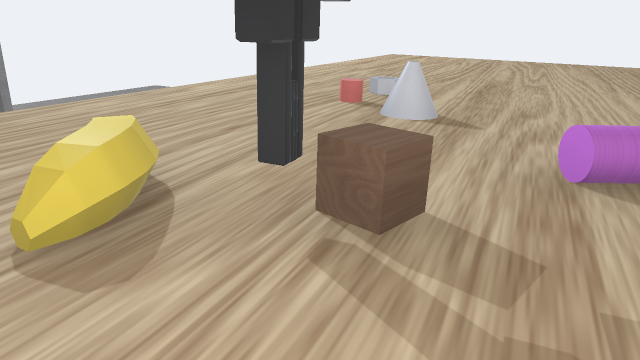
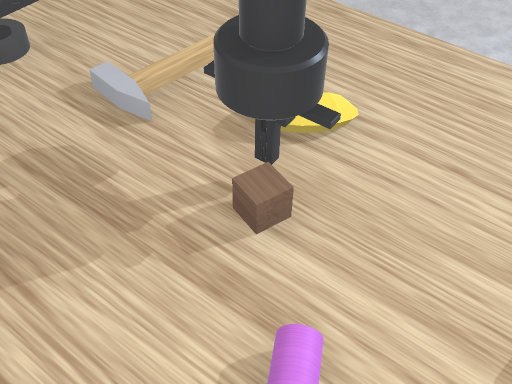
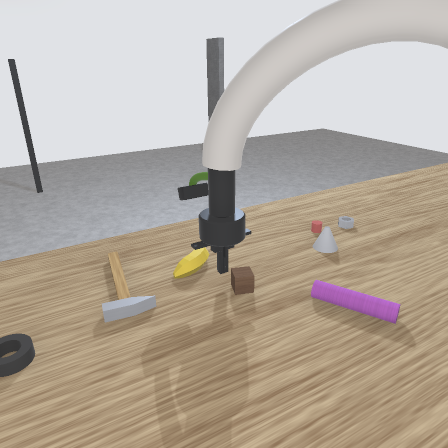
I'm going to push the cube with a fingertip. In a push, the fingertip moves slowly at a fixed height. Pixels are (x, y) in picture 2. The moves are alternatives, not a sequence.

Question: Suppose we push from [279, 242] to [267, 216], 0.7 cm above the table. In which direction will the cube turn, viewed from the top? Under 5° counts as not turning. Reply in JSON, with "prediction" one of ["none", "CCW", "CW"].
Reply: {"prediction": "none"}

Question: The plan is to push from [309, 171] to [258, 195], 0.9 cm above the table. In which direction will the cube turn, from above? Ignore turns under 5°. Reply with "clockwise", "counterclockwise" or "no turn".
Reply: counterclockwise

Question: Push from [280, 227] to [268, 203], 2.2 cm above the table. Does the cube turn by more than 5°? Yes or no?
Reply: No

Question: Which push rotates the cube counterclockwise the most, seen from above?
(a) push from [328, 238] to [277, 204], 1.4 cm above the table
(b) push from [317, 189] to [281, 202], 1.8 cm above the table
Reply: (a)

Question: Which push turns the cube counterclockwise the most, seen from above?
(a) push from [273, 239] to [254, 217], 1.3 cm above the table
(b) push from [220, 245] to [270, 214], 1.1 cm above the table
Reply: (b)
